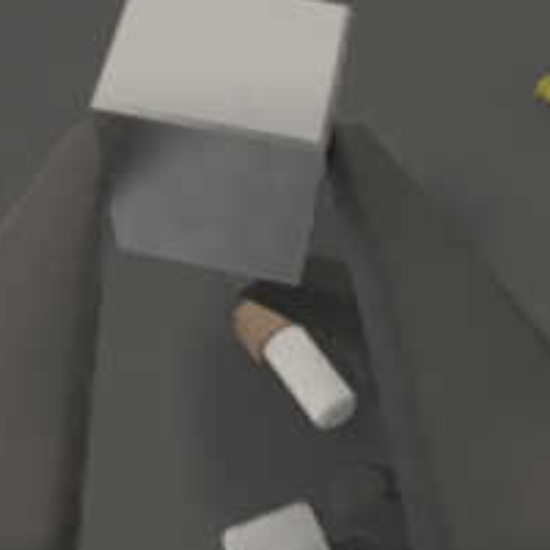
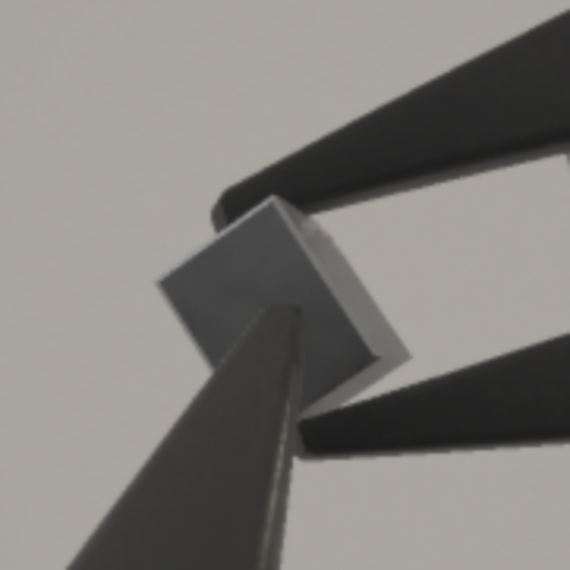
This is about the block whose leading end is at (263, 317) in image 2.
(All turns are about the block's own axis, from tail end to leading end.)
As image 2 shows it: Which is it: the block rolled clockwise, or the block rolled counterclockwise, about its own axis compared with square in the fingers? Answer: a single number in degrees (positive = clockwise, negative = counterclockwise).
-14

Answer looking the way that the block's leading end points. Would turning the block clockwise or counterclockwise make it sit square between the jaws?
Counterclockwise

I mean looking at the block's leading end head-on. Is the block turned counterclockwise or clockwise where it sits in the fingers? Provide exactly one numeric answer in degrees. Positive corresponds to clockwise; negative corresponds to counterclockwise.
-14
